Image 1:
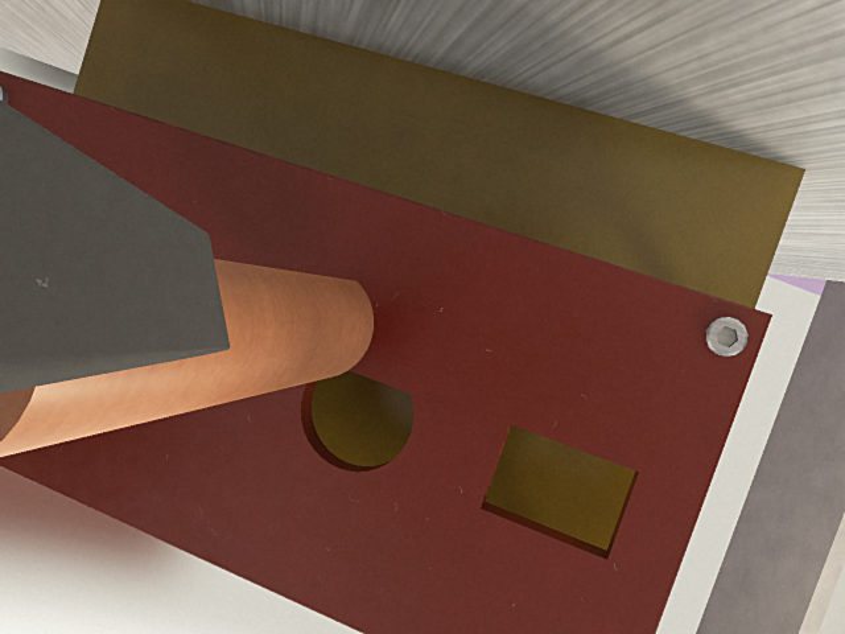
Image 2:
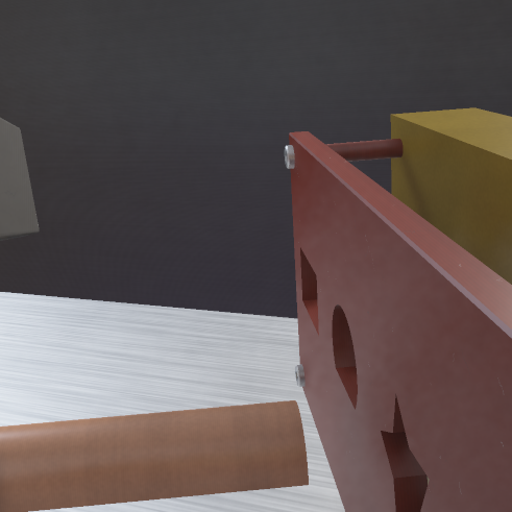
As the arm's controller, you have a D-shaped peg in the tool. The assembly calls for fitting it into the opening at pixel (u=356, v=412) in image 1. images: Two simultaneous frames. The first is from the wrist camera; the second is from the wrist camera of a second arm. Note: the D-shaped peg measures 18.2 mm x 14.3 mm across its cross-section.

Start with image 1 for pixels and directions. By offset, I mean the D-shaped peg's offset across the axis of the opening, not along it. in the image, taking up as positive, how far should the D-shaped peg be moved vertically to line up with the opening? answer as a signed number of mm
-16.0 mm
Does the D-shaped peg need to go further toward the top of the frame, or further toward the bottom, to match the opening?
Further toward the bottom
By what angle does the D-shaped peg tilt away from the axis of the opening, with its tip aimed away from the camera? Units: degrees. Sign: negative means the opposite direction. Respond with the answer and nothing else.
0
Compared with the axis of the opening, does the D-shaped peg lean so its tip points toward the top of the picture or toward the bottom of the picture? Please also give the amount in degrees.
1 degree up
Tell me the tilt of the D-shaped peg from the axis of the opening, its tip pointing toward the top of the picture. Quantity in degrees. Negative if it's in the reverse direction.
1
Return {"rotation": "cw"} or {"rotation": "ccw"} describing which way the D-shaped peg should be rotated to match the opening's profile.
{"rotation": "cw"}
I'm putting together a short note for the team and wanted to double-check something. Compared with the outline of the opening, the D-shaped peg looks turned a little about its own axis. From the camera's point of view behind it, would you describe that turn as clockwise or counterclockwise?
Counterclockwise
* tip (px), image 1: (319, 322)
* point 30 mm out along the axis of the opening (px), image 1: (287, 438)
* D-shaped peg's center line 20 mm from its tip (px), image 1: (267, 323)
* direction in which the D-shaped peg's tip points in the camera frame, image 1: [0.21, 0.00, 0.98]
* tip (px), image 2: (300, 450)
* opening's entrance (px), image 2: (343, 358)
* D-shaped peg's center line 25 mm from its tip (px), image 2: (166, 462)
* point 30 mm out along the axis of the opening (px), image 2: (189, 373)
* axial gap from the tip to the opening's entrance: 10.5 mm
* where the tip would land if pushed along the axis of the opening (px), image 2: (355, 444)
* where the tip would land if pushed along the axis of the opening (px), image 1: (341, 322)
